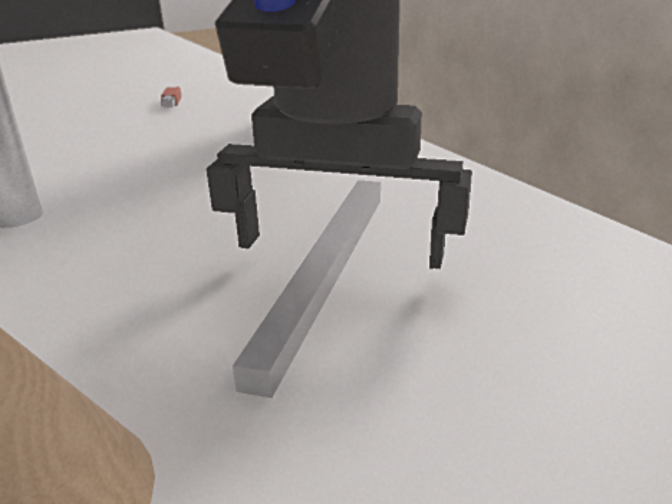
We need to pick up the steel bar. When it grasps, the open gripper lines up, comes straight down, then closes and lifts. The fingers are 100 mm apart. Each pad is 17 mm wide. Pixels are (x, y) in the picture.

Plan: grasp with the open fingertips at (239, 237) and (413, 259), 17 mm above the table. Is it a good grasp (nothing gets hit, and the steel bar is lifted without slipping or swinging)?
No.
